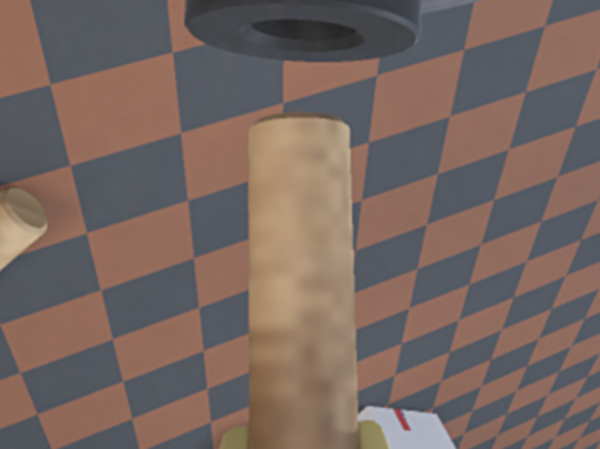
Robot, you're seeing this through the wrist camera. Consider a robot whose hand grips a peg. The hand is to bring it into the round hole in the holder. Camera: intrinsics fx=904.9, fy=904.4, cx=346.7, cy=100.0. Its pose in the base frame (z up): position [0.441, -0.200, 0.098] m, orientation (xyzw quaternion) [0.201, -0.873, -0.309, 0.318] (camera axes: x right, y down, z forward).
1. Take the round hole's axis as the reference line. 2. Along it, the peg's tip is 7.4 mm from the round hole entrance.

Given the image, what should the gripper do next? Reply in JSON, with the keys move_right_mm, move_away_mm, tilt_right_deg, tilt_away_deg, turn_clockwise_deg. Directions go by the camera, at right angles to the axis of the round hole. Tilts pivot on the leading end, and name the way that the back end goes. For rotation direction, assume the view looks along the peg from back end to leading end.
{"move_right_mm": 0.0, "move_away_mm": -3.2, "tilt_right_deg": -4, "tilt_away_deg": 5, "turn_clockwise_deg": 0}

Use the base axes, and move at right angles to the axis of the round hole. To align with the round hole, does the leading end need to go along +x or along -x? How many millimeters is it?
2.1 mm +x

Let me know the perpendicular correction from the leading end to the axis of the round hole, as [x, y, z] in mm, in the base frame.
[2.1, -1.8, 1.6]

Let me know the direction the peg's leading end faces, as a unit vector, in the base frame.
[-0.01, -0.58, -0.82]

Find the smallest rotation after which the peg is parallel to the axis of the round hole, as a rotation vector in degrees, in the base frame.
[-6, 0, 0]
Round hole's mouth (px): (302, 36)
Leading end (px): (298, 122)
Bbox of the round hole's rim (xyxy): [249, 22, 355, 49]
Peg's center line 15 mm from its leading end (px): (301, 286)
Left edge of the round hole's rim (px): (249, 33)
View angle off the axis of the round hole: 75°
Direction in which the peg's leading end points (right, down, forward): [-0.03, -0.96, 0.26]
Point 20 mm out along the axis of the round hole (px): (291, 259)
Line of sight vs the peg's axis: 76°
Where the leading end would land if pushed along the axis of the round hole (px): (302, 45)
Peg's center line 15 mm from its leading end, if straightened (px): (290, 287)
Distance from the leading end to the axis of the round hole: 3.2 mm
